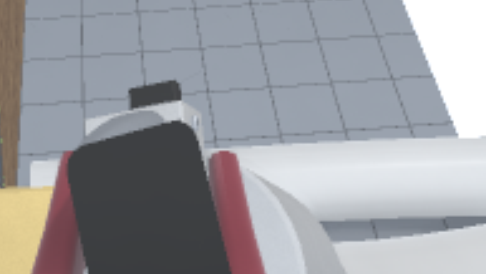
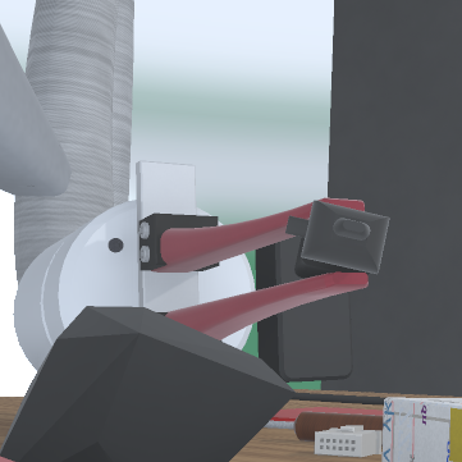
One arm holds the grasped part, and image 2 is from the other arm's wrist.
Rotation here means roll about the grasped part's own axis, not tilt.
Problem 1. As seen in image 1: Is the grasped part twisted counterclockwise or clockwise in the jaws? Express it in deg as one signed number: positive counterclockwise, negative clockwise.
+14
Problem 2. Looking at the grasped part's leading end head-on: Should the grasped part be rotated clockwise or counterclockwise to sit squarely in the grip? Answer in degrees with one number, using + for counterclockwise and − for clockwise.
+14
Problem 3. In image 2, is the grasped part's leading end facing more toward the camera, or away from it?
Toward
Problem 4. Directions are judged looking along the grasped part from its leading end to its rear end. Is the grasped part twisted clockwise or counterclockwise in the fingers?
Clockwise
